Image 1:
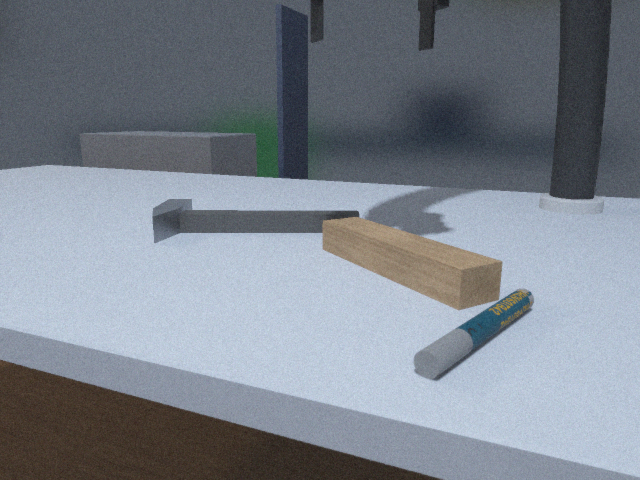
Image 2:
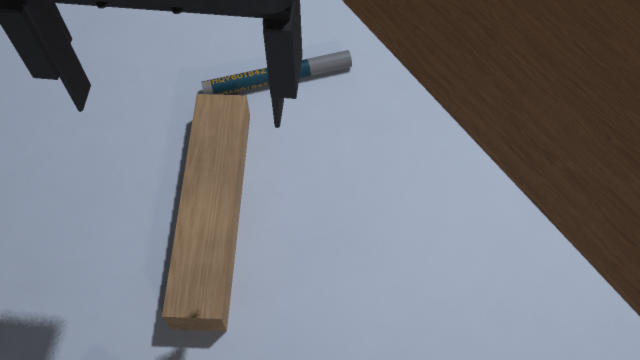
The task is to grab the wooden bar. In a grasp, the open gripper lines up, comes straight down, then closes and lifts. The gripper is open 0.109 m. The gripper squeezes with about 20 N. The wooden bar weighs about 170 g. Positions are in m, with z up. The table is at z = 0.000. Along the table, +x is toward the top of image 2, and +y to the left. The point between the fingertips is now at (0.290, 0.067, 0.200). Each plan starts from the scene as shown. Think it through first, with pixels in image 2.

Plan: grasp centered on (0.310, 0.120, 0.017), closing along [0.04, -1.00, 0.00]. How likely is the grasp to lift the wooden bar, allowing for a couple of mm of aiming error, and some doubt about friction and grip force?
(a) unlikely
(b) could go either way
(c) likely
Open fingertips: (92, 216) and (226, 211)
Their height above the table: 0.017 m
Way in: a finger hits the wooden bar at (225, 213).
Answer: a

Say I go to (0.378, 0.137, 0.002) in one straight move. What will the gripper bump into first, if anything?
Path of the gripper's tip: (181, 106) to (152, 152)
Height above the table: 0.200 m to 0.002 m
After 0.194 m, a finger hits the wooden bar at (219, 162).
Answer: The wooden bar

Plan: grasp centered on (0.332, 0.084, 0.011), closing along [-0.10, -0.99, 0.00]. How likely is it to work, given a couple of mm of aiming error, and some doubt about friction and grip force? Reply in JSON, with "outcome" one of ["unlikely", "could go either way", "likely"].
Open fingertips: (143, 187) and (271, 198)
Their height above the table: 0.011 m
Way in: clear.
The fingers overlap it by 0.021 m from their tips.
Width at the pads: 0.044 m
Once gripped, the pads press on it head-on.
Weight: about 170 g
Center of mass: (210, 205), 0.014 m horizontally from the middle of where it's gripped
The pads can hold that.
Answer: {"outcome": "likely"}

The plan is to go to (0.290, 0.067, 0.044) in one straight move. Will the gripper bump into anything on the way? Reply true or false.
Path of the gripper's tip: (181, 106) to (218, 222)
Height above the table: 0.200 m to 0.044 m
Nothing is in the way.
Answer: false

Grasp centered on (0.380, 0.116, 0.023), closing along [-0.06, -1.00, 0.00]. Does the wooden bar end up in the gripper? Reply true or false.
Open fingertips: (109, 134) and (235, 140)
Their height above the table: 0.023 m
Way in: a finger hits the wooden bar at (234, 144).
Answer: false
